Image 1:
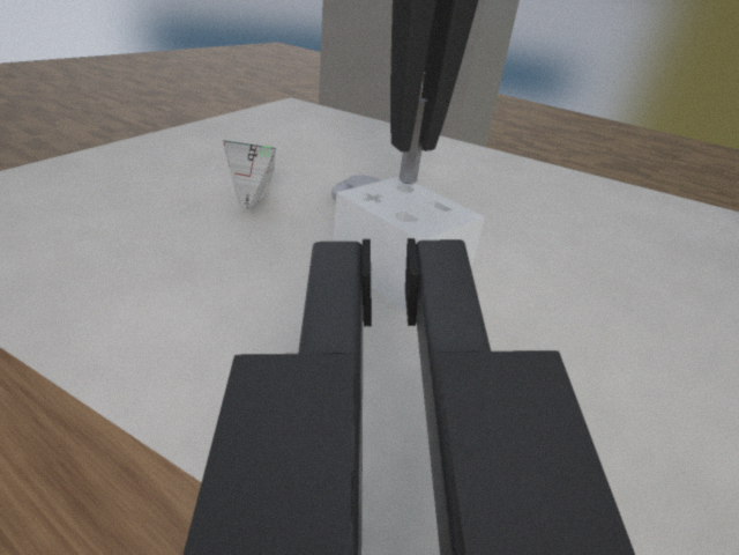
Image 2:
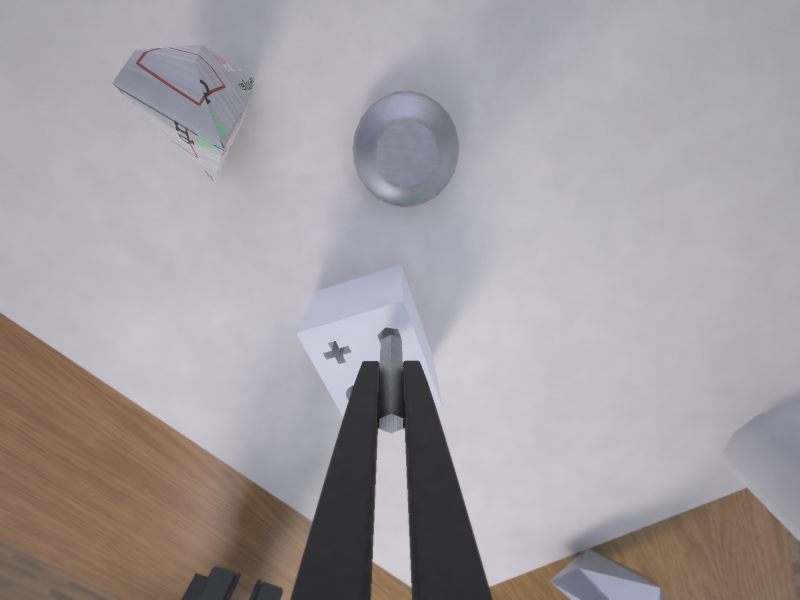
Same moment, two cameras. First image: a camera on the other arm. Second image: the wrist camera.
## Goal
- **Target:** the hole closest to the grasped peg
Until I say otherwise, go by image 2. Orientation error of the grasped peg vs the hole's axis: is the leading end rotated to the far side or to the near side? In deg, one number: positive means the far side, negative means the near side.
0
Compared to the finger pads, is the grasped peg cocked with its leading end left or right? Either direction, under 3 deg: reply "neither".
neither
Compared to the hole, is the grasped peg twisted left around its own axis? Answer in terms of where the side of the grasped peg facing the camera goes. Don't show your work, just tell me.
No
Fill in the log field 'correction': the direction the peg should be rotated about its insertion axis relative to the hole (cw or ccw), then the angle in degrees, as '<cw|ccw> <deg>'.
ccw 19
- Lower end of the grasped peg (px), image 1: (407, 181)
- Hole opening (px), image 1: (405, 188)
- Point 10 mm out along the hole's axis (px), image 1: (407, 172)
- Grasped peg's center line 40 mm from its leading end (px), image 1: (418, 111)
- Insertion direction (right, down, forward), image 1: [-0.10, 0.83, 0.54]
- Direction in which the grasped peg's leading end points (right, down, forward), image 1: [-0.10, 0.83, 0.54]
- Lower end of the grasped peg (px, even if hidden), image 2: (391, 343)
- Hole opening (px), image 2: (389, 337)
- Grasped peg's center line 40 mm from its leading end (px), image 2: (391, 409)
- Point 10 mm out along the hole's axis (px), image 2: (389, 350)
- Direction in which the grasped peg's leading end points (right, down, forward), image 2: [-0.02, -0.45, 0.89]
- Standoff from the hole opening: 5 mm
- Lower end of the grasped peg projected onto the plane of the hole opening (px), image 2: (391, 337)
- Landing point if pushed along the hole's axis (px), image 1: (406, 189)
